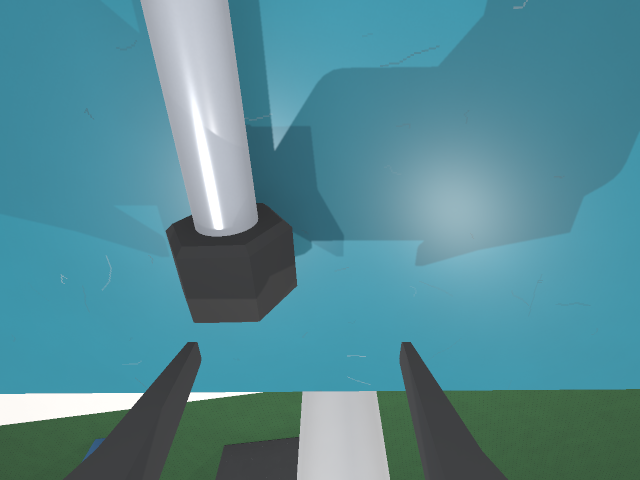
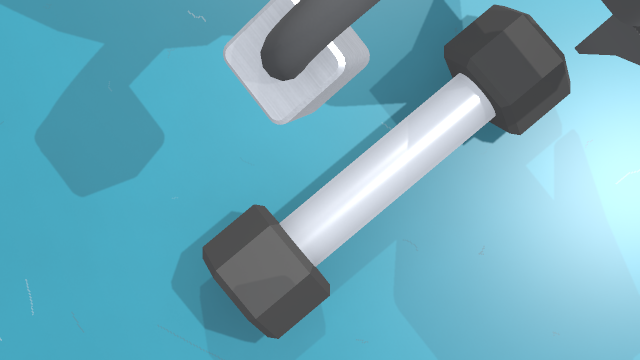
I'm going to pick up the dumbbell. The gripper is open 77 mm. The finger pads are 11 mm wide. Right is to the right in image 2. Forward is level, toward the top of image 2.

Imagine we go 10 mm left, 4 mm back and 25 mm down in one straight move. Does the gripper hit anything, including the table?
Yes.
